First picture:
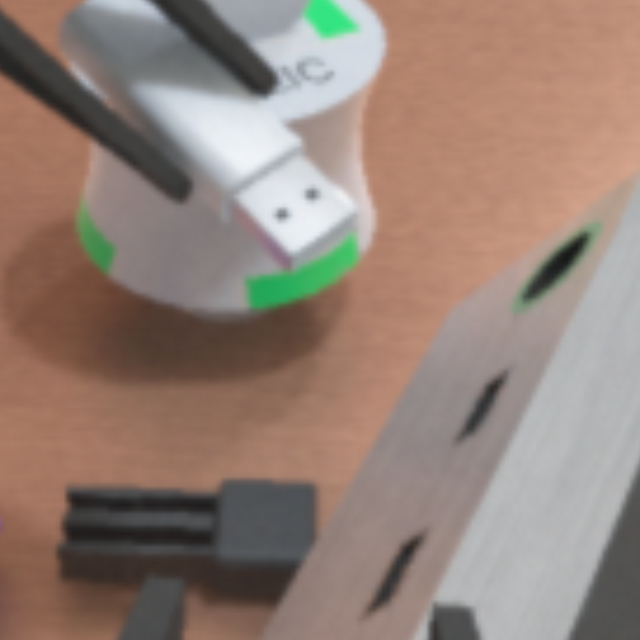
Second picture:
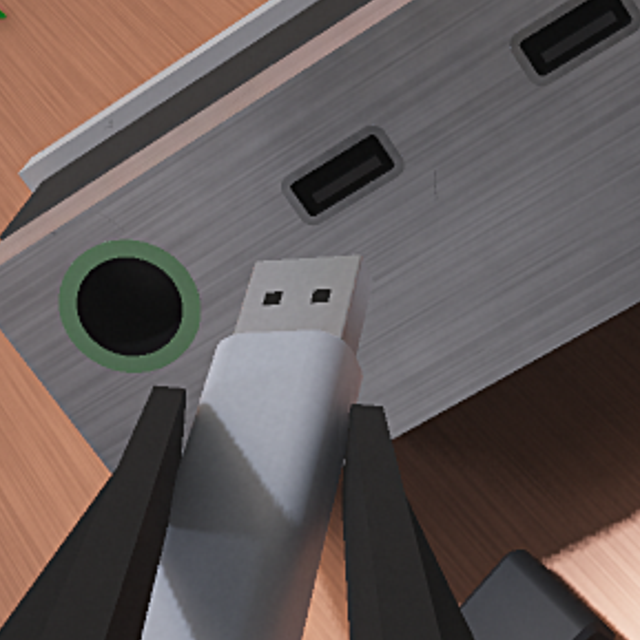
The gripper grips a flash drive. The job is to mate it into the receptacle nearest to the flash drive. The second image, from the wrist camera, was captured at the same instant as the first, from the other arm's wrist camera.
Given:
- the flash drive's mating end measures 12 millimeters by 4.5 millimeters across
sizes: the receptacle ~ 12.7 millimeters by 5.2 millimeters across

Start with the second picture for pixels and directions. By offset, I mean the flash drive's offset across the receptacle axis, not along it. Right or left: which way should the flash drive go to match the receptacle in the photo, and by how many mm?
Right, 1.2 mm

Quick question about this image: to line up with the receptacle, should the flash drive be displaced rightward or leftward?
It should be displaced rightward.

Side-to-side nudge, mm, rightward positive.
1.2 mm

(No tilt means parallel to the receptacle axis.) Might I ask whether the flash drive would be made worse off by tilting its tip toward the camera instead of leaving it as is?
Yes

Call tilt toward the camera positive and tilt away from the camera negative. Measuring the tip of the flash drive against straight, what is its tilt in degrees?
+28°

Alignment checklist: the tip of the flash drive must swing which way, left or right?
left

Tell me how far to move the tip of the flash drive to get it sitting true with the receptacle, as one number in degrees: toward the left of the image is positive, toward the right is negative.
4°

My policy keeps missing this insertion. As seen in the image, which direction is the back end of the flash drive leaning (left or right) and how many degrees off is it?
Left, 4 degrees

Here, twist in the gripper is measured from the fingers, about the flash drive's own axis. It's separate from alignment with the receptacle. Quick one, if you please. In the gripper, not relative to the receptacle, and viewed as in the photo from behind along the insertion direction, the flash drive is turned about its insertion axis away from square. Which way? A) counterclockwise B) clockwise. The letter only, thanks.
A

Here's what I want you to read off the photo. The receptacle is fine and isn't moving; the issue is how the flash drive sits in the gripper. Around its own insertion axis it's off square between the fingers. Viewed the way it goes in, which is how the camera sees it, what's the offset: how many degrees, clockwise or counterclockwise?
22 degrees counterclockwise

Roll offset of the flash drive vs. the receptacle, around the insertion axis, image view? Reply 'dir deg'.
cw 20

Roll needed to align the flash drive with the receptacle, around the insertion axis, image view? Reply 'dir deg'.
ccw 20

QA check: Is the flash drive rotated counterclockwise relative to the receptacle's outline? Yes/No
No

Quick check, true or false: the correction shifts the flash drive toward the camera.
True

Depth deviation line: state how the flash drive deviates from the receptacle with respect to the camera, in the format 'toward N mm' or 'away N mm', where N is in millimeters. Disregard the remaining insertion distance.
away 1.0 mm
